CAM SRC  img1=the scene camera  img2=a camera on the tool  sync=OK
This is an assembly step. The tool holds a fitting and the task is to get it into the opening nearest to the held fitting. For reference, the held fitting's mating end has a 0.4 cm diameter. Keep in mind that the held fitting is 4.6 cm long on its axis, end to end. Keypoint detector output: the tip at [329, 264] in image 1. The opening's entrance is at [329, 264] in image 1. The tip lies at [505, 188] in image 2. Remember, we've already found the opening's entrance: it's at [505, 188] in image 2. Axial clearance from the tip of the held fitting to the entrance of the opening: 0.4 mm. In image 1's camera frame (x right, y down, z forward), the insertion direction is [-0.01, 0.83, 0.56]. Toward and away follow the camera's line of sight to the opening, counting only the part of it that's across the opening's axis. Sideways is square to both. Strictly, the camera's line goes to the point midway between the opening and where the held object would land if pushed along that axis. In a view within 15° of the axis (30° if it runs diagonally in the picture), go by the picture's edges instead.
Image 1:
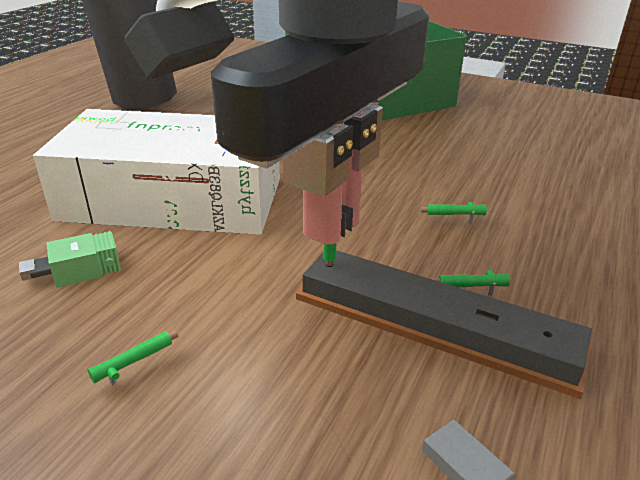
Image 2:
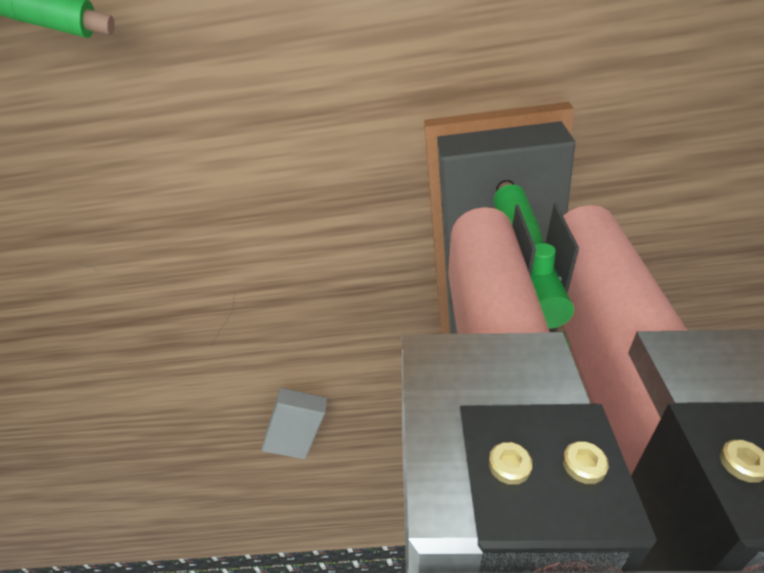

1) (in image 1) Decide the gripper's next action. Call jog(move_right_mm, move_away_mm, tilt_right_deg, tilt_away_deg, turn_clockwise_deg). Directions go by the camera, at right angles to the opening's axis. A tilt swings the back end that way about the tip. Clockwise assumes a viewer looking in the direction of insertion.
jog(0.0, 0.0, 0, 0, 0)
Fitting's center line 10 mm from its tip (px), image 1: [330, 250]
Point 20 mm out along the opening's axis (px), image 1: [330, 236]
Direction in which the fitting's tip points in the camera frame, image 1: [-0.01, 0.83, 0.56]
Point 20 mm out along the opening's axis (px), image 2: [521, 232]
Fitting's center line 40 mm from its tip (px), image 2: [544, 291]
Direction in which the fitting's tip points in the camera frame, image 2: [0.01, -0.63, 0.77]
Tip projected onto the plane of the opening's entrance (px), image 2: [505, 188]
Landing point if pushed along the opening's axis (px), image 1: [329, 264]
